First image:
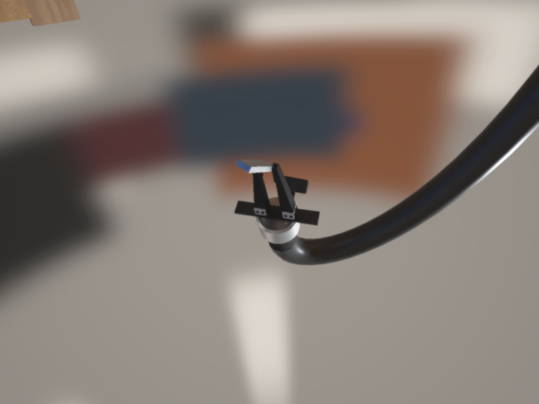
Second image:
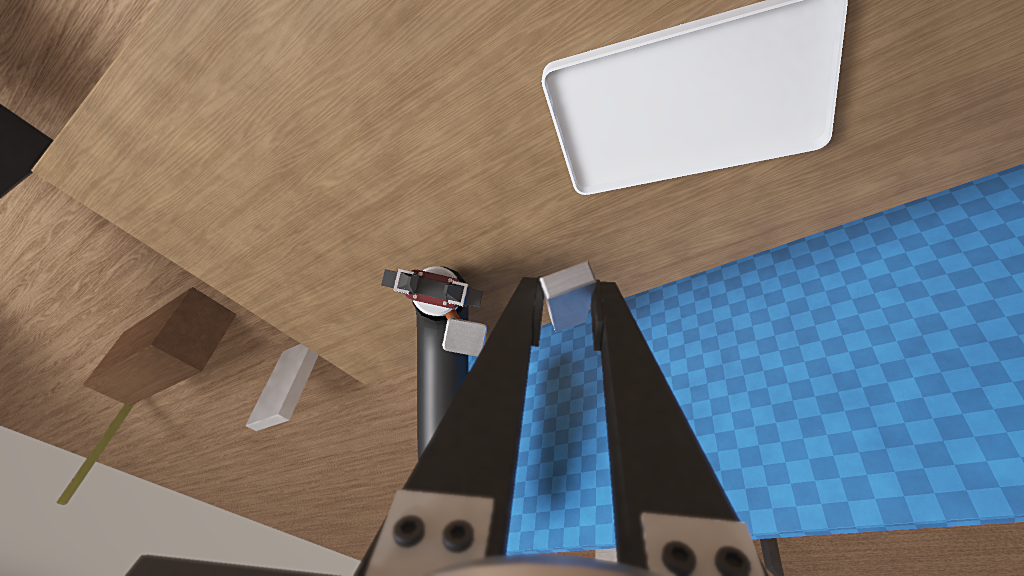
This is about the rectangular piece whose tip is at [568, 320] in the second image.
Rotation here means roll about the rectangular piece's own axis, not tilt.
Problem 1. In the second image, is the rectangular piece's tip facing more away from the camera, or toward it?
Away
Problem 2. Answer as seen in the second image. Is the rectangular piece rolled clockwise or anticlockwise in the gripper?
Anticlockwise
